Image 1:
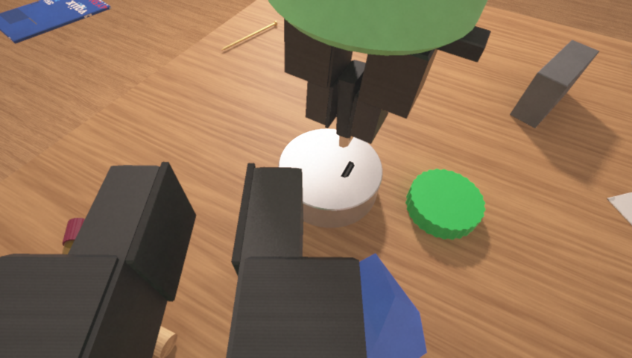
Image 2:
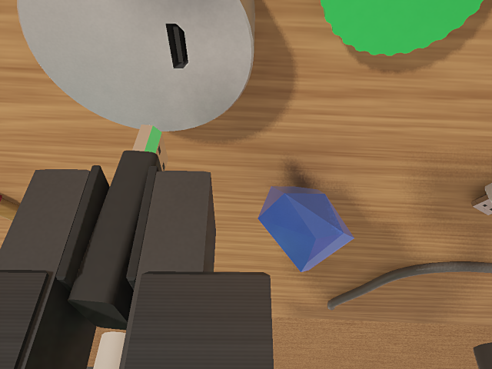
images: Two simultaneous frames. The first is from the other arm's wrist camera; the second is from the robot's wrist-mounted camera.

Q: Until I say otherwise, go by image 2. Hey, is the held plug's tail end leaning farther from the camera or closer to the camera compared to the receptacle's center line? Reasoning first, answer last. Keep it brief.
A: If it were straight, the held plug would be seen about 49° from end-on
It's seen about 51° from end-on
Its tail end leans 51 - 49 = 2° farther from the camera, so its leading end points closer to the camera
Answer: farther
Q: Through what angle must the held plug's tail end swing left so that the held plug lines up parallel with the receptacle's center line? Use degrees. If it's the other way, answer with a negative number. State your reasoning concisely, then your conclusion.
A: Leading end at [156, 144]
30 mm back along its center line: [122, 256]
If it were straight, that would be at [129, 255]
The difference has a component of 7.5 px left
At about 5.2 px/mm, that's 7.5 / 5.2 = 1.4 mm
Its tail end leans asin(1.4 / 30) = 3° that way, so its leading end points right
Answer: -3
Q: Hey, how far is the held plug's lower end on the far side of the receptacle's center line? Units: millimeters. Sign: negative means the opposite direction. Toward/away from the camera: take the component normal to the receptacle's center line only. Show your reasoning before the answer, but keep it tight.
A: Image 2: leading end at [156, 144], receptacle at [178, 47]
Image 1: leading end at [347, 139], receptacle at [348, 169]
Let g be the gap along the axis, d the offset away from image 2's camera, and s the offset to the right in image 2
s ≈ 0.5 mm
In image 2 it looks 23.6 mm out along the axis: 0.57 g + 0.82 d = 23.6
In image 1 it looks 15.9 mm out along the axis: 0.64 g - 0.64 d - 0.44 s = 15.9
Solving: g = 31.8 mm, d = 6.6 mm
Answer: 6.6
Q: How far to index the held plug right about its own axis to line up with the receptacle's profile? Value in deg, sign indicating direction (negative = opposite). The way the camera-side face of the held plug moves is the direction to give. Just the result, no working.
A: -1
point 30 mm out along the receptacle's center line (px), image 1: [354, 135]
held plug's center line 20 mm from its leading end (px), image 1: [350, 110]
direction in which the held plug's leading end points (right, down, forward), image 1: [0.02, 0.61, 0.79]
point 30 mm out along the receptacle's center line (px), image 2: [160, 120]
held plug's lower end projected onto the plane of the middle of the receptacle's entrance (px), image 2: [175, 65]
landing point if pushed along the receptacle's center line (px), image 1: [341, 175]
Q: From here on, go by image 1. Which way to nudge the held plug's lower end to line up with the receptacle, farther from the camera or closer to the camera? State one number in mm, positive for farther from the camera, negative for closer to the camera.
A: 5.6
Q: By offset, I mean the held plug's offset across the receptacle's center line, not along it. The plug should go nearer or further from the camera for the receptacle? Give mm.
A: Further, 5.6 mm.
